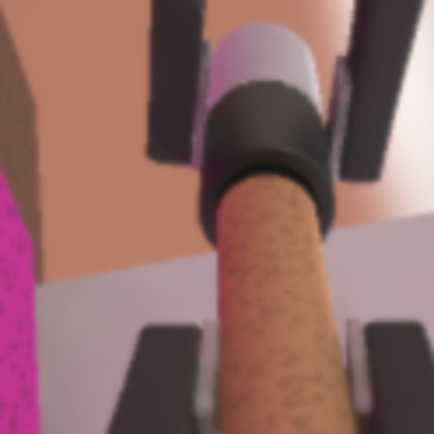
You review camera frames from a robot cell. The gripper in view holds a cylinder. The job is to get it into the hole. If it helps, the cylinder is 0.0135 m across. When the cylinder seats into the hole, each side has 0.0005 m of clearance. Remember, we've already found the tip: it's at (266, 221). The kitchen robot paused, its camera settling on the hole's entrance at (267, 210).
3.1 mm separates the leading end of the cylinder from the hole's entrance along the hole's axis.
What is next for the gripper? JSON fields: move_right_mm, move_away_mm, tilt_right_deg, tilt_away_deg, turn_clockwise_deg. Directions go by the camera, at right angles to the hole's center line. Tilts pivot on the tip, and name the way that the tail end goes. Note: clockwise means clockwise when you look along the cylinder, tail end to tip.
{"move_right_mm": 0.2, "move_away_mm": -0.1, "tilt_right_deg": -2, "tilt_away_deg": 0, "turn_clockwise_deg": 0}
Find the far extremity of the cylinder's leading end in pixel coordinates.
(267, 265)
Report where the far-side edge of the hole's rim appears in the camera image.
(268, 256)
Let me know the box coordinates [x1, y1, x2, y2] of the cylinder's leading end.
[216, 176, 315, 265]
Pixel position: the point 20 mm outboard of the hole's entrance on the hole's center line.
(269, 281)
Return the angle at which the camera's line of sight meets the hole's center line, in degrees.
26°
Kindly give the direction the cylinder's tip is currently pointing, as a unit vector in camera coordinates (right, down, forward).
[-0.07, -0.41, 0.91]
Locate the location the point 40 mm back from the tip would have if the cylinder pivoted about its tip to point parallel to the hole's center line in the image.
(271, 393)
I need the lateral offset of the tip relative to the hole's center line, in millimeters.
0.2 mm
